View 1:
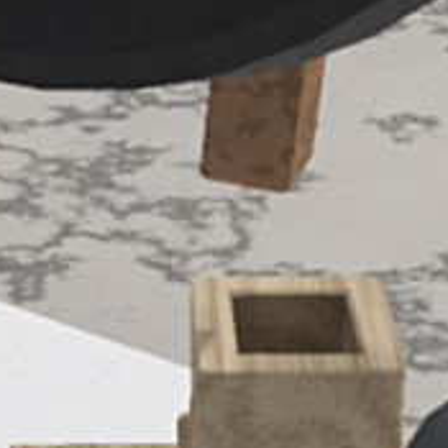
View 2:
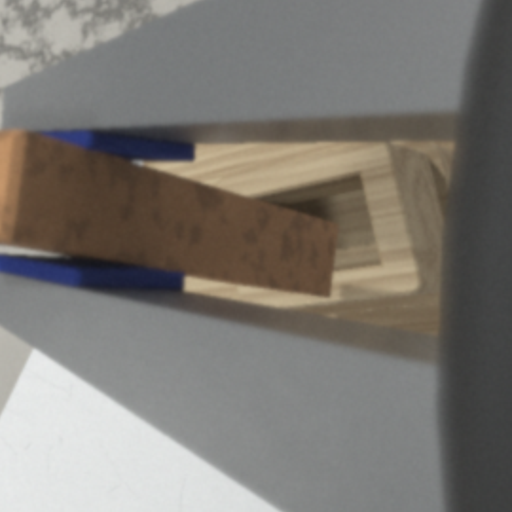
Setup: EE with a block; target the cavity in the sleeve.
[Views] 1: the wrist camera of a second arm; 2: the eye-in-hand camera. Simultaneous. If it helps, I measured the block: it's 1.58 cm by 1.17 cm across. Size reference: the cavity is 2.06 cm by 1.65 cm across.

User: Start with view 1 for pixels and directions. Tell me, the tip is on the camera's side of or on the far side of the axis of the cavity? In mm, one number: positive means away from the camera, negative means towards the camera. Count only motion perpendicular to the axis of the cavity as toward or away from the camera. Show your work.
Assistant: View 1: tip at (256, 171), cavity at (293, 320)
View 2: tip at (286, 256), cavity at (309, 229)
Let g be the gap along the axis, d the offset away from view 1's camera, and s the offset to the right in view 1
s ≈ -5.6 mm
In view 1 it looks 19.3 mm out along the axis: 0.91 g + 0.41 d = 19.3
In view 2 it looks 3.2 mm out along the axis: 0.35 g + 0.92 d + 0.17 s = 3.2
Solving: g = 23.1 mm, d = -4.3 mm
Final answer: -4.3
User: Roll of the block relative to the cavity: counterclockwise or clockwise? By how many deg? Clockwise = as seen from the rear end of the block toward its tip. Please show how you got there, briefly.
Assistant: Across its tip, its midline runs from (219, 164) to (293, 178)
Matched to the cavity, that would run from (218, 167) to (293, 175)
So it's rolled about 16° clockwise
Final answer: 16° clockwise
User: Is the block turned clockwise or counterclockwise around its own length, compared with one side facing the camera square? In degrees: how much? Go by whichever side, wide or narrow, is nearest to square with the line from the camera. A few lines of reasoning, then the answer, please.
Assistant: Across its tip, its midline runs from (219, 164) to (293, 178)
Square to the camera, that would run from (218, 166) to (293, 176)
So it's rolled about 10° clockwise
Final answer: 10° clockwise
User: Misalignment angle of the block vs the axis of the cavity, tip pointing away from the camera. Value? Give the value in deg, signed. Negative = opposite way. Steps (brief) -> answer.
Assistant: If it were straight, the block would be seen about 70° from end-on
It's seen about 72° from end-on
Its rear end leans 72 - 70 = 2° away from the camera, so its tip points towards the camera
Final answer: -2
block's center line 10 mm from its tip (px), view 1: (265, 97)
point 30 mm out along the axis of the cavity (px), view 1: (300, 111)
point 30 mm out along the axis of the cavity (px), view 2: (236, 224)
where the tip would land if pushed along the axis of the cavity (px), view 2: (339, 257)
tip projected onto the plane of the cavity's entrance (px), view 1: (252, 333)
